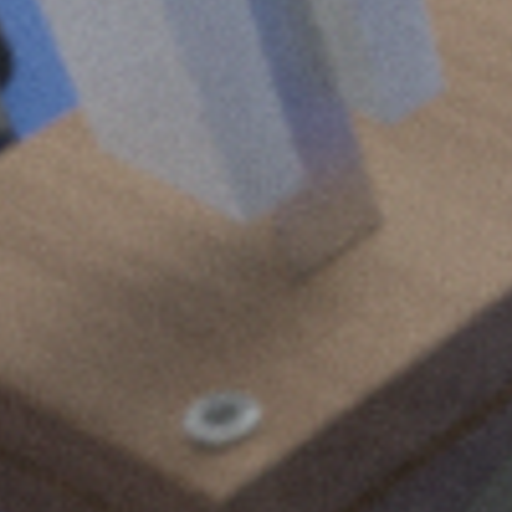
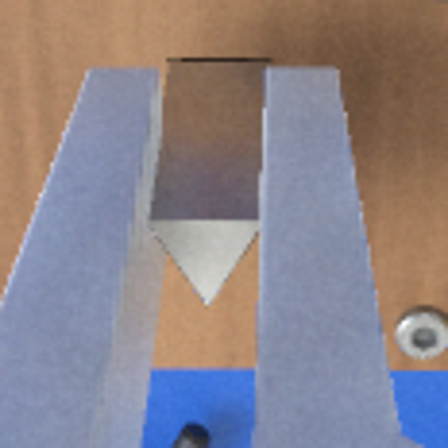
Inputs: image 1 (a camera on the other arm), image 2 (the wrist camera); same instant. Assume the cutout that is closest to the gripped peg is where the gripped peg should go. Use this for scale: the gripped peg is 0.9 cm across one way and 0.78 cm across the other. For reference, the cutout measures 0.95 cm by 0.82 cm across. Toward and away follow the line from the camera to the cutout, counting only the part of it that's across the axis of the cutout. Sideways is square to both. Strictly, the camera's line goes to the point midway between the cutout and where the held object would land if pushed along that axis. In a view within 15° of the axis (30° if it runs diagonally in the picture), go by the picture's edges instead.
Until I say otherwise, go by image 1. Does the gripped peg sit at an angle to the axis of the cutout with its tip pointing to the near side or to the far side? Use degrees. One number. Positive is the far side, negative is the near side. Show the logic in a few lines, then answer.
If it were straight, the gripped peg would be seen about 55° from end-on
It's seen about 55° from end-on
Its rear end leans 55 - 55 = 0°
=> 0

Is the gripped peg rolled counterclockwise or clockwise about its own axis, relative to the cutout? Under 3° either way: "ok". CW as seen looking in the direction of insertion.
ok
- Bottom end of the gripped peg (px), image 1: (318, 241)
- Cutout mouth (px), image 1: (318, 242)
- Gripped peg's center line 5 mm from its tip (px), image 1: (301, 191)
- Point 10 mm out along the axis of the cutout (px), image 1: (285, 140)
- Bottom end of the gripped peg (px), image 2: (221, 86)
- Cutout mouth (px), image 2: (220, 86)
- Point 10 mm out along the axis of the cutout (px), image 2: (214, 142)
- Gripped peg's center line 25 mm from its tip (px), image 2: (206, 246)
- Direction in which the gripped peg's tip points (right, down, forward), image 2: [0.00, -0.45, 0.89]
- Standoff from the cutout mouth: 0.2 mm
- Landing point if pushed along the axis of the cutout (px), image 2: (221, 85)
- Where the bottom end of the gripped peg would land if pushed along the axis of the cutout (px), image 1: (318, 243)
